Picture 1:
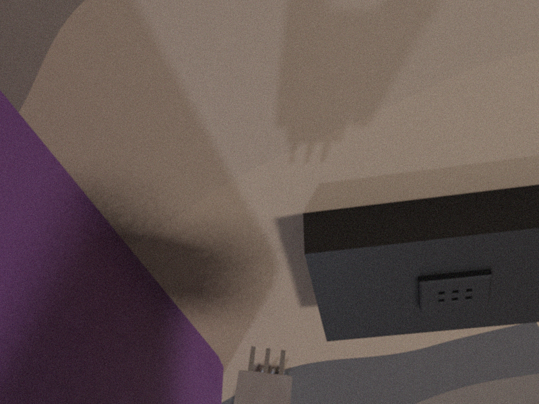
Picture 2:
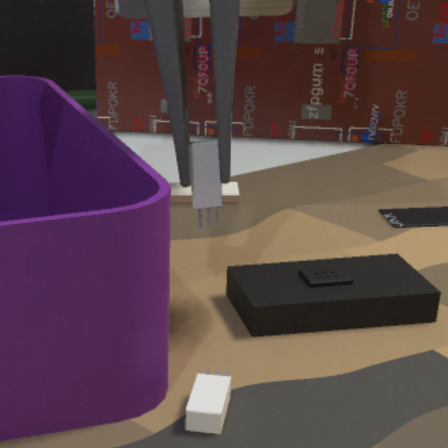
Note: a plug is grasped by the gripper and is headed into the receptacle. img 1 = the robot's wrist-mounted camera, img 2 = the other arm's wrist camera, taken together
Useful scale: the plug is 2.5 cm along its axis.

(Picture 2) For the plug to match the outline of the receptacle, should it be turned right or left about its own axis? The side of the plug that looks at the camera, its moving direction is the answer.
right

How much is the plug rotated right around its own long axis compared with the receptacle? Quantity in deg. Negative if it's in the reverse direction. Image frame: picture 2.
-15

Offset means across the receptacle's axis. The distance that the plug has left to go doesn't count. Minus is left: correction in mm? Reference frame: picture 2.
35 mm

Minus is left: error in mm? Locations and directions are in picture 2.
-35 mm

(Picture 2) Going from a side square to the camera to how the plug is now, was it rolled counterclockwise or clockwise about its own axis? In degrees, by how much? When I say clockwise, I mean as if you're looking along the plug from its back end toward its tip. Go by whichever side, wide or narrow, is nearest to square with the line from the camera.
Hard to tell from this view: probably between 28 degrees clockwise and 5 degrees counterclockwise. A closer look or another angle would help.

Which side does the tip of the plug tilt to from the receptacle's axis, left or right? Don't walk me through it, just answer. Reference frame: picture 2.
right

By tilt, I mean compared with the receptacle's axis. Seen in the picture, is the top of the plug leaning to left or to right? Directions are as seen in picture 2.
left

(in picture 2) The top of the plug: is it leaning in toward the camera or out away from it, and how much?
Out away from the camera, 8 degrees

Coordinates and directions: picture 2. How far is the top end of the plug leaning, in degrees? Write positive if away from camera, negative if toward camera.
+8°
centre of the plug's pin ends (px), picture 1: (267, 354)
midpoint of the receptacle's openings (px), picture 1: (455, 295)
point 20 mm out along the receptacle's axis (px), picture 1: (477, 395)
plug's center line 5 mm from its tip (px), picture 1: (264, 379)
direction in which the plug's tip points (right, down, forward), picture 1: [0.09, -0.64, 0.76]
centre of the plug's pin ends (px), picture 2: (209, 225)
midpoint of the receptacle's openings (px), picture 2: (325, 274)
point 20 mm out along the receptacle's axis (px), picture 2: (332, 210)
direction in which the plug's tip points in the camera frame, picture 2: [0.11, 0.93, 0.35]
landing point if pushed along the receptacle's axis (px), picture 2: (207, 269)
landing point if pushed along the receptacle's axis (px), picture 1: (268, 284)
